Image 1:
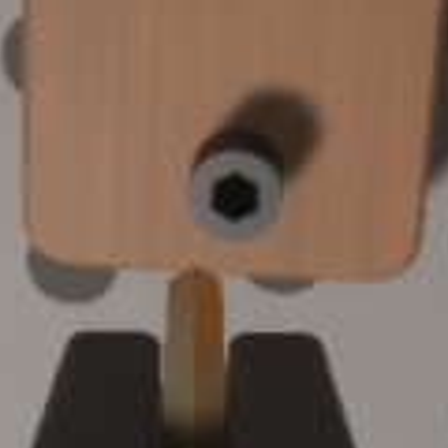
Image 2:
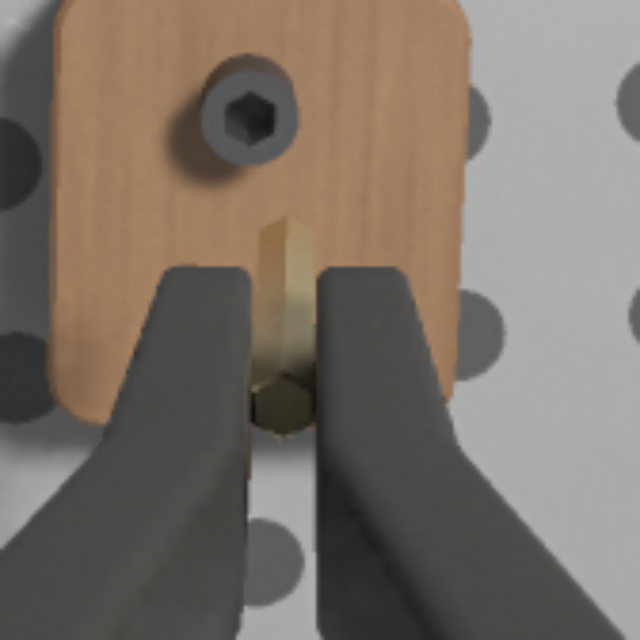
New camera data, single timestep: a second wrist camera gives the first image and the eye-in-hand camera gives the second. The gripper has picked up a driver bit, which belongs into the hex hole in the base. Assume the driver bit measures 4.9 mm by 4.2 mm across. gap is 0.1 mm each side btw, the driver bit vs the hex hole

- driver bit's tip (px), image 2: (287, 243)
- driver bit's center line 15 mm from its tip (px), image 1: (194, 369)
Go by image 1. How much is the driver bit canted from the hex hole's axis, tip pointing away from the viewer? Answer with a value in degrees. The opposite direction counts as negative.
2
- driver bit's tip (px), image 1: (195, 293)
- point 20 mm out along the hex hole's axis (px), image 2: (257, 179)
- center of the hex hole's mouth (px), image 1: (234, 197)
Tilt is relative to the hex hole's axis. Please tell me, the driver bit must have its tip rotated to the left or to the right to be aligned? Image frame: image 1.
To the right.
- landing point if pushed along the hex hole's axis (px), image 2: (272, 147)
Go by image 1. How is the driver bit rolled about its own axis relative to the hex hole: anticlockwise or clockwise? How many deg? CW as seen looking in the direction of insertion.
2 degrees anticlockwise
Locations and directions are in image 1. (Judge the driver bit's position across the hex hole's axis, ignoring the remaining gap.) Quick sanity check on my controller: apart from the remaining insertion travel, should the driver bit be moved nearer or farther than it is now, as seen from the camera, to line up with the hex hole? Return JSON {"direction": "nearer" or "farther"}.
{"direction": "farther"}
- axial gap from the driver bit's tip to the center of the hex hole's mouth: 2.89 cm
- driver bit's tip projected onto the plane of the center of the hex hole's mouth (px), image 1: (213, 169)
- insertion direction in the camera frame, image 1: [0.06, -0.44, 0.90]
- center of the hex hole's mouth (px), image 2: (250, 118)
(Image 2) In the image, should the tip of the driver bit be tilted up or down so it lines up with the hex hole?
down
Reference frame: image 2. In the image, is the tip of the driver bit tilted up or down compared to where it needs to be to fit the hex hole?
up
